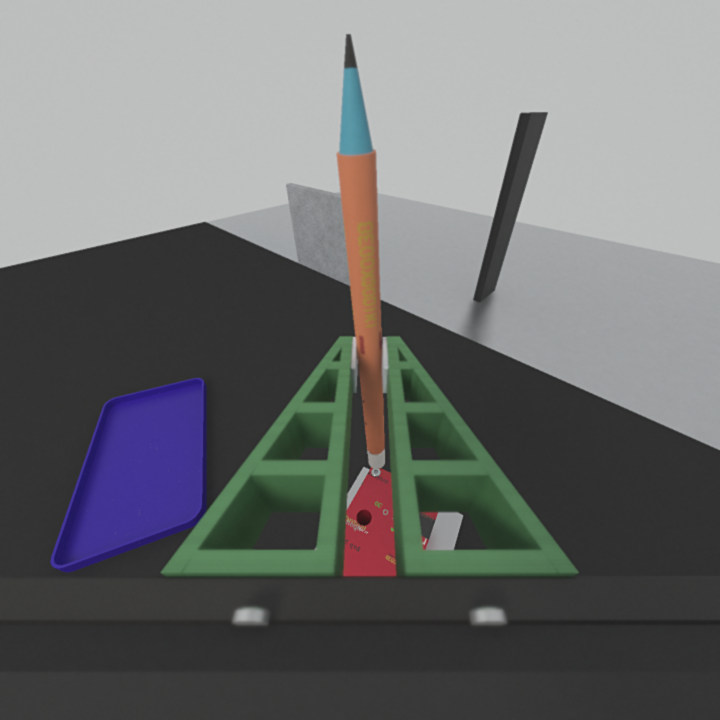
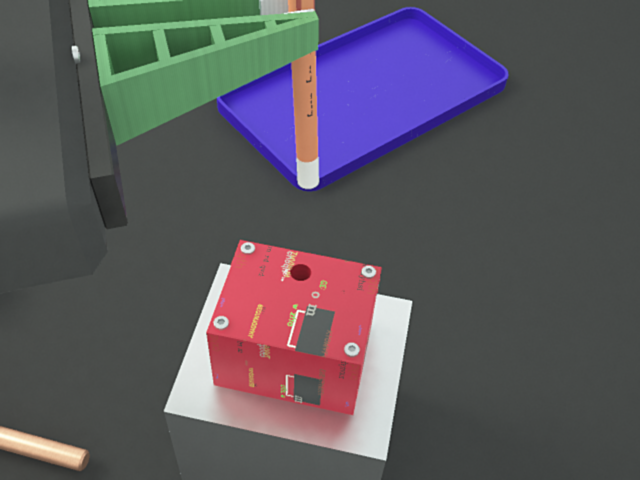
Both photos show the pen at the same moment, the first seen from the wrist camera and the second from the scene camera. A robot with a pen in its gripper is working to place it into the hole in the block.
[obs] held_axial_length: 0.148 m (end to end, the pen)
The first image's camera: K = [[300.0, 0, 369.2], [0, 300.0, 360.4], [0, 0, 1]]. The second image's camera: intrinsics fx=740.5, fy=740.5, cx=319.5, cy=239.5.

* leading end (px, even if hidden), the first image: [376, 462]
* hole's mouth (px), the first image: [364, 517]
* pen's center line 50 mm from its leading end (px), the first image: [372, 399]
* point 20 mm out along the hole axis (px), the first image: [363, 503]
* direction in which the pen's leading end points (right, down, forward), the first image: [0.05, 0.73, 0.69]
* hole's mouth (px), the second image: [300, 272]
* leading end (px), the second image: [308, 183]
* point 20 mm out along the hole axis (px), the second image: [301, 245]
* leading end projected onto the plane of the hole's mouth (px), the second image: [304, 284]
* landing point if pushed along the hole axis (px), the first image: [375, 517]

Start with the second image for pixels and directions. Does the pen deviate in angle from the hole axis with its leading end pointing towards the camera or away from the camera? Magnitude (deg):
towards, 2.0 degrees

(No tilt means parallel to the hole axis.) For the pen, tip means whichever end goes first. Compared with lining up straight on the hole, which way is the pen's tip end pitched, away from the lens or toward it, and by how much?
Toward the lens, 2.0°

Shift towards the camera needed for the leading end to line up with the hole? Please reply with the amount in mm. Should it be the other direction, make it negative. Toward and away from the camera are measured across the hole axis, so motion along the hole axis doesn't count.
-7

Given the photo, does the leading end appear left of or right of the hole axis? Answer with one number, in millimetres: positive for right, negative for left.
2

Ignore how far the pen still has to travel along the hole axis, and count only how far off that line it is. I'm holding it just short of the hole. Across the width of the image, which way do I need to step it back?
To the left.

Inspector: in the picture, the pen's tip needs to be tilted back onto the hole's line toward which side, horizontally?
Left

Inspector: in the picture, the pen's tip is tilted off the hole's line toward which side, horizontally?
Right

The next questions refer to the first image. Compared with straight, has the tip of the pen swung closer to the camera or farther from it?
farther

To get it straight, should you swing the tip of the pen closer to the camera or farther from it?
closer

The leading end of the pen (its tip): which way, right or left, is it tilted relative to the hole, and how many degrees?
Right, 2.8°

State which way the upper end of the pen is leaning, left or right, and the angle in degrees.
Left, 2.8 degrees
